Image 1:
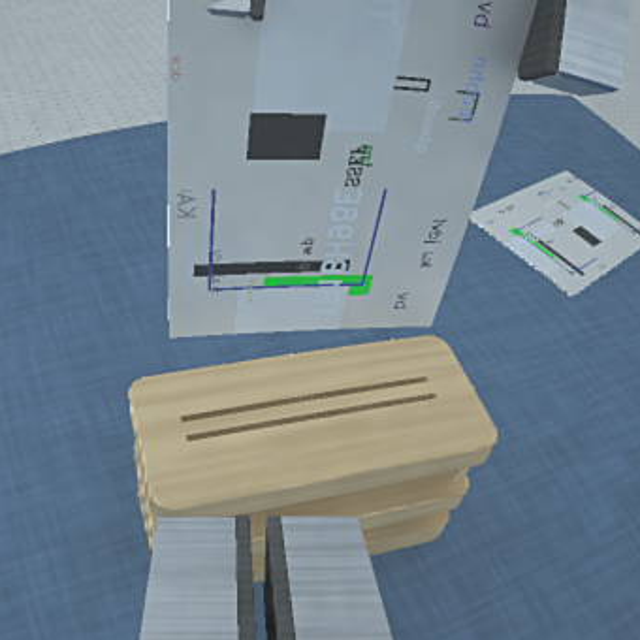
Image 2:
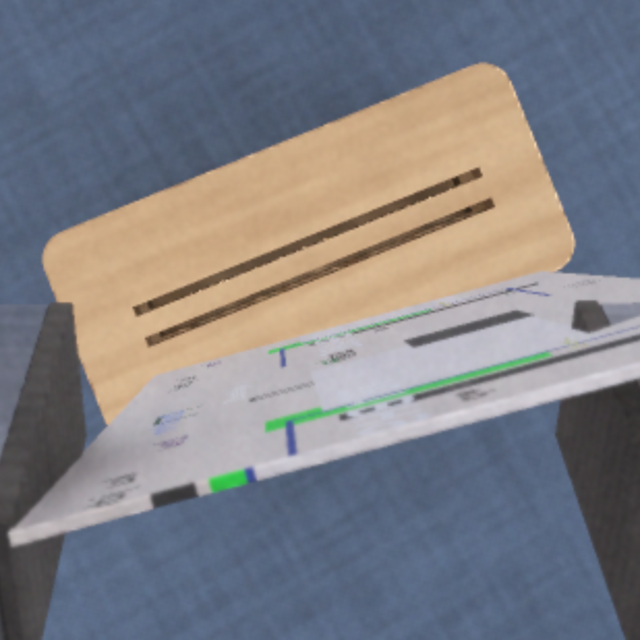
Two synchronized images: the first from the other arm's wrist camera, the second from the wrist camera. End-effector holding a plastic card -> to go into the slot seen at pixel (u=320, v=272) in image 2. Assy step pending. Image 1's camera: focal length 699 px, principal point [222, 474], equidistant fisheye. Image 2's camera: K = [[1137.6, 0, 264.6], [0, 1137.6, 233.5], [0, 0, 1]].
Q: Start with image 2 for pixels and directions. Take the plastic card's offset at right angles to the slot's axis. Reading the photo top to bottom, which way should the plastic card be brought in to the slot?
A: Toward the top
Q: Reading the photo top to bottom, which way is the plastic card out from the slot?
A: Toward the bottom
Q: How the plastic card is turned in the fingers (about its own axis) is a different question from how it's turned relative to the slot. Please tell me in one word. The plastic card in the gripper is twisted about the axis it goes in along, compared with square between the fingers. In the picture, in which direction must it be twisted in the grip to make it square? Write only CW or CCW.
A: CW
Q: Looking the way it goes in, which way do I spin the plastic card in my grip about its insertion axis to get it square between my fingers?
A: Clockwise
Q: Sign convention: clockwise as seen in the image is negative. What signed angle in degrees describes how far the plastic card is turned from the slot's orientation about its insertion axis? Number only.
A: -6.9
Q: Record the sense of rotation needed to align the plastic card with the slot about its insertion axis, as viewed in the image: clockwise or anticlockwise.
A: anticlockwise
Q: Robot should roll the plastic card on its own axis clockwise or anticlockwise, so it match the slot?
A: anticlockwise
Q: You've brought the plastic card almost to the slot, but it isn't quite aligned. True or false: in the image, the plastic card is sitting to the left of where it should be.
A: False
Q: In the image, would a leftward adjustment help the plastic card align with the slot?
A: Yes
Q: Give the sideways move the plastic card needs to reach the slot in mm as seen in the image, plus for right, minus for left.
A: -3.4 mm
